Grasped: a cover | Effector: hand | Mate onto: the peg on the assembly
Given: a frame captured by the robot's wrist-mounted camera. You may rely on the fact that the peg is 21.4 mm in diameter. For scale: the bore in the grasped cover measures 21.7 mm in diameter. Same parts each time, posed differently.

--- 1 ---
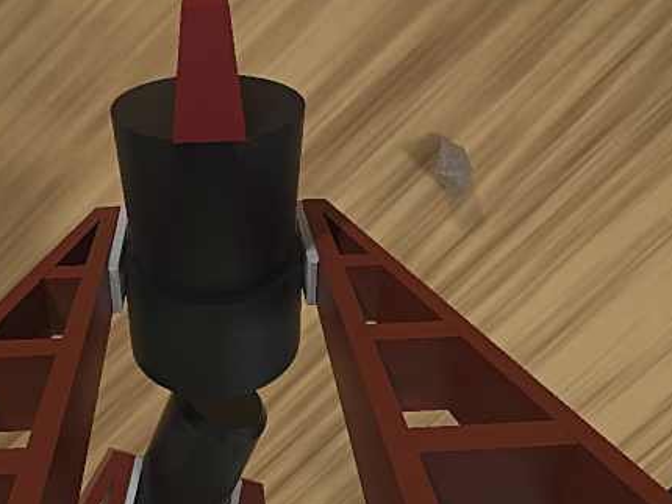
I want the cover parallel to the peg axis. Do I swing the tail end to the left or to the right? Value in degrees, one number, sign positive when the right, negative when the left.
19.8
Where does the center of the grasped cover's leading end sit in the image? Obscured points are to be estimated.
[215, 334]
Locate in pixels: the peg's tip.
[224, 395]
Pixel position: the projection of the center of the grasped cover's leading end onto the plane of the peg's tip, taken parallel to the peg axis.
[188, 397]

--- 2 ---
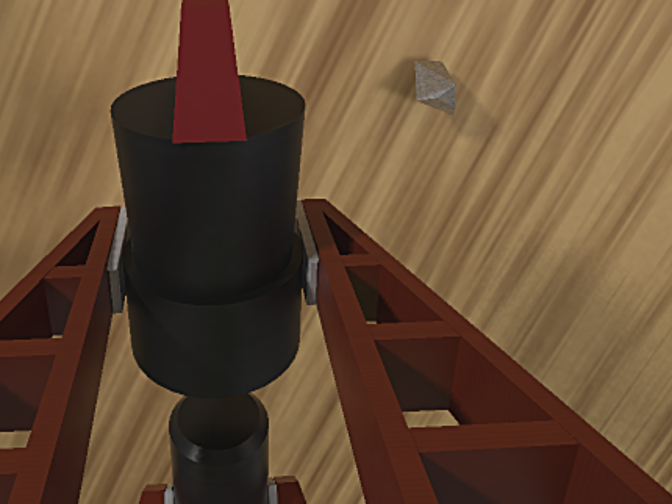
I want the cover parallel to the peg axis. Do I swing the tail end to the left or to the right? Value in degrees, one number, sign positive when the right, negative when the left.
0.0
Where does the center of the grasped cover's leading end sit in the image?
[215, 334]
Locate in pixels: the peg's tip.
[218, 414]
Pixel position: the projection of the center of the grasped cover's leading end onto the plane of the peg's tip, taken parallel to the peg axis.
[218, 414]

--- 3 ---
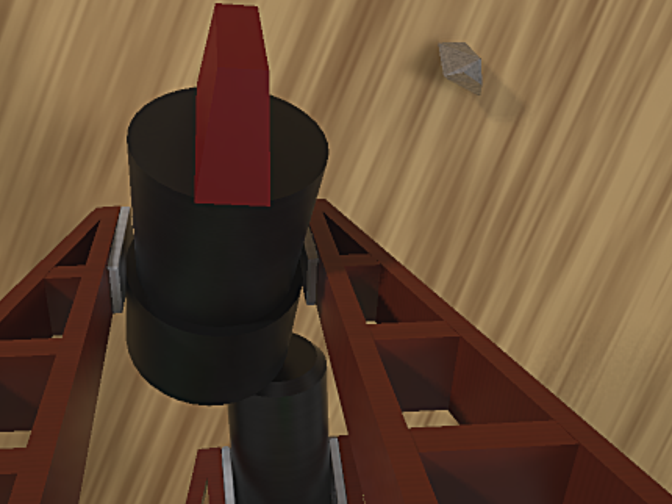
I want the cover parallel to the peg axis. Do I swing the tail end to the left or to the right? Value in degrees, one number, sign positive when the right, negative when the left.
-8.3
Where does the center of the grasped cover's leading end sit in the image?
[208, 331]
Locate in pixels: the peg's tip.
[274, 354]
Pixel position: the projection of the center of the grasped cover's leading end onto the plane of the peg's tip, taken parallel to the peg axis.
[210, 357]

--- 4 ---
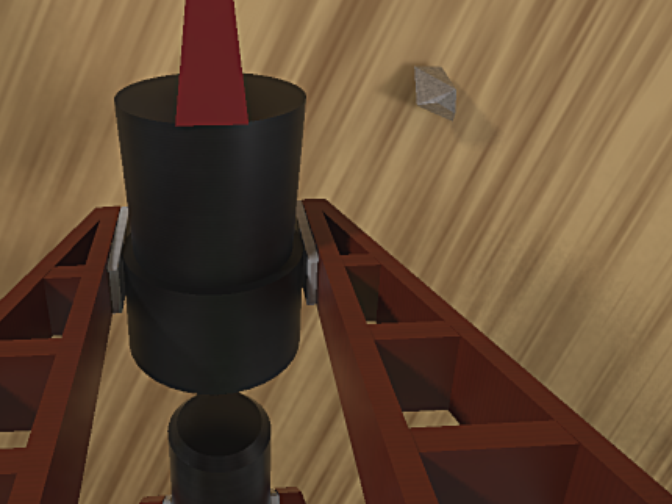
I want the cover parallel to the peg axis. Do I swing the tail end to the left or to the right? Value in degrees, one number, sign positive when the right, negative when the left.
-0.3
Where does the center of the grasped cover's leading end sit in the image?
[214, 334]
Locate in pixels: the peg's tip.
[219, 420]
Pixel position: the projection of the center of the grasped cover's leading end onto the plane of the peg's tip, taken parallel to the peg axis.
[216, 413]

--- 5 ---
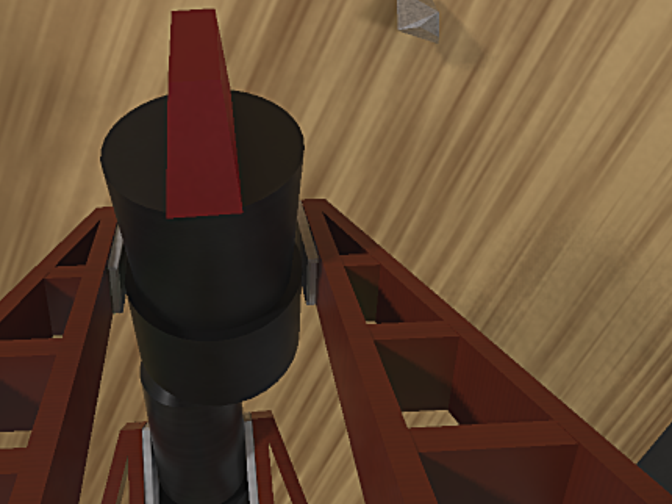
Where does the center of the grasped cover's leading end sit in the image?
[218, 330]
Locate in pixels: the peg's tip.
[188, 358]
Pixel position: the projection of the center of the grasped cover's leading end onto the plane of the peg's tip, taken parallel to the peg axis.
[220, 355]

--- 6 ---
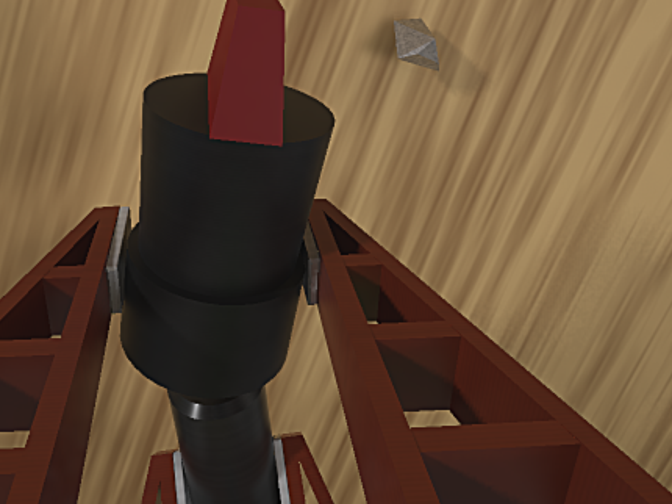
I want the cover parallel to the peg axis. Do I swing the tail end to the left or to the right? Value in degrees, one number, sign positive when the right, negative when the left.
-14.8
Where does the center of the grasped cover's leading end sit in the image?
[204, 334]
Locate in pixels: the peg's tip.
[214, 373]
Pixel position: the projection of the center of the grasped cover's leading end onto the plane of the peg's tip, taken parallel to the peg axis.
[215, 395]

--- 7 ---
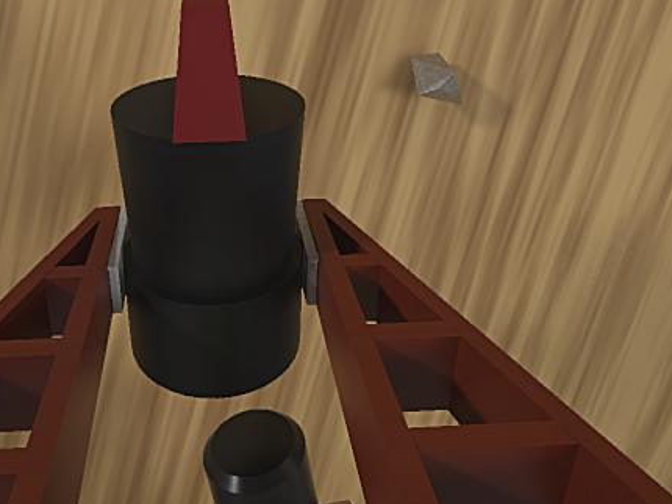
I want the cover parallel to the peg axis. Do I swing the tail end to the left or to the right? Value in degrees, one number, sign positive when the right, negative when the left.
-9.4
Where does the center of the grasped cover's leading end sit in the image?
[215, 334]
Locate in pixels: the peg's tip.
[252, 441]
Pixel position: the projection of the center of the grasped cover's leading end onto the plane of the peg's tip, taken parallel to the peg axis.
[238, 427]

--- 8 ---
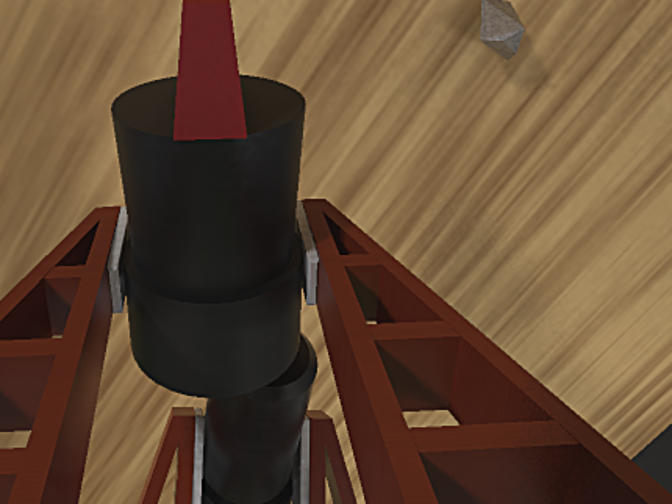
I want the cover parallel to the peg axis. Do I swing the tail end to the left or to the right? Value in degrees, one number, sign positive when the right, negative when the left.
7.9
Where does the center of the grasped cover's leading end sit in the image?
[215, 334]
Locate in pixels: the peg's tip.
[266, 349]
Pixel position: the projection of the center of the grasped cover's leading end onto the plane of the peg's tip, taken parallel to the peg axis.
[214, 345]
